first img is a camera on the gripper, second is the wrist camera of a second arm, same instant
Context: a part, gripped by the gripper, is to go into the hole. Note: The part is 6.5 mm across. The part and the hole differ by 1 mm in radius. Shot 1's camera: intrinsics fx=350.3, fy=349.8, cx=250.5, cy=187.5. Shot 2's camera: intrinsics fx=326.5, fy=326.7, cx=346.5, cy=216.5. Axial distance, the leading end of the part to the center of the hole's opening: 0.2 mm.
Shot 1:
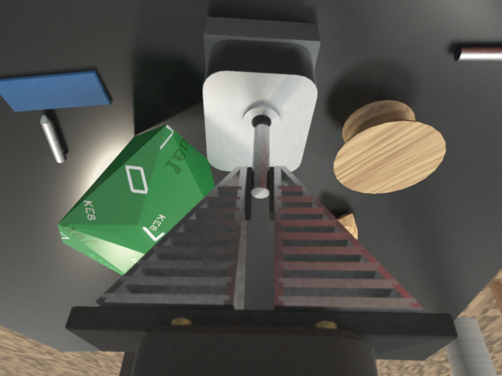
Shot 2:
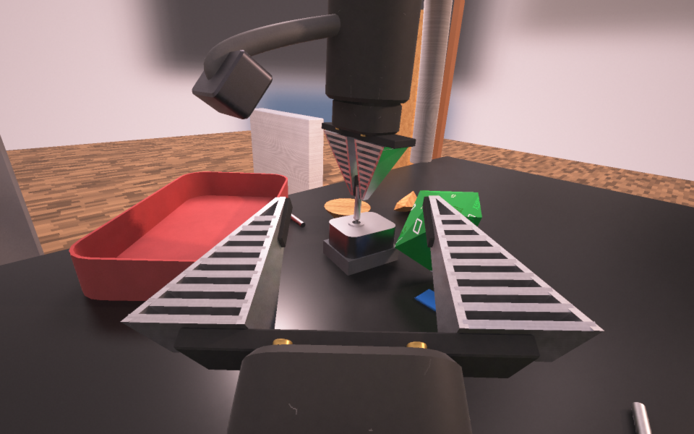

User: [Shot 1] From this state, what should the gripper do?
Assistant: It's lined up and straight, so slide it straight in.

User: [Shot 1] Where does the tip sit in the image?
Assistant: (262, 123)

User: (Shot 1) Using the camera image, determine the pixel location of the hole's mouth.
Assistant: (261, 122)

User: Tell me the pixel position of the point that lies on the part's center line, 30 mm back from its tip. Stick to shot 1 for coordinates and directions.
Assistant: (260, 179)

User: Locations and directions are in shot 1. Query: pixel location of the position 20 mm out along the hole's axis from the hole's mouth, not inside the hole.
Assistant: (261, 157)

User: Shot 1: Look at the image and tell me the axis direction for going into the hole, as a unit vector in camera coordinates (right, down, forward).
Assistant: [0.02, -0.79, 0.62]

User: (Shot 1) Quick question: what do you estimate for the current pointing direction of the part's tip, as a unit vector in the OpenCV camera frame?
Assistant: [0.04, -0.79, 0.61]

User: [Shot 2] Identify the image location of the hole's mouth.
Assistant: (356, 222)

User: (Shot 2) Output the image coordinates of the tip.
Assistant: (356, 221)

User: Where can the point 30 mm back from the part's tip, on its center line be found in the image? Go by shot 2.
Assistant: (358, 192)

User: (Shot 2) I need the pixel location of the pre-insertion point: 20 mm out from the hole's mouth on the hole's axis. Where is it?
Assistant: (357, 202)

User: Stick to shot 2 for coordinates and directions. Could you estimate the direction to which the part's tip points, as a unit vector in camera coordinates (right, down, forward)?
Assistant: [-0.06, 0.91, 0.40]

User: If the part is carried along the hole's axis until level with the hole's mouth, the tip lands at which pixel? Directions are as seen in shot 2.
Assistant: (356, 221)

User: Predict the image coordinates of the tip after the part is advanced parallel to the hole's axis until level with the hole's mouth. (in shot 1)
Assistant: (262, 123)
